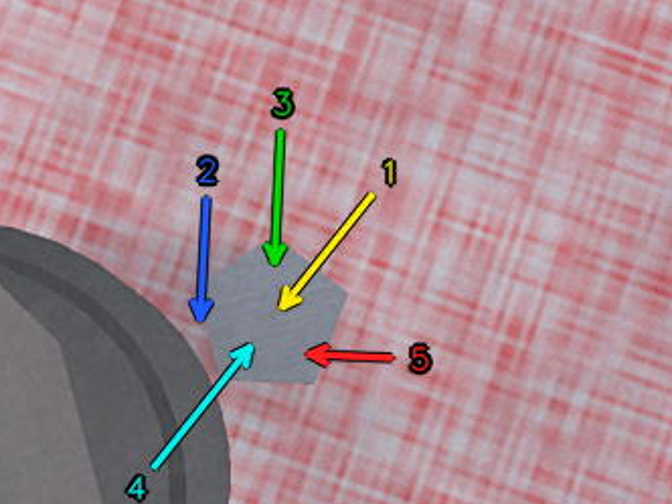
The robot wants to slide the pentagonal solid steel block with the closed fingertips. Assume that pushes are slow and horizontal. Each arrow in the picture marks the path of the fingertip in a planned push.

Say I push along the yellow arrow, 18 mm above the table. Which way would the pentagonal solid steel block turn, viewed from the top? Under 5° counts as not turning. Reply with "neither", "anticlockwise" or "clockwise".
neither
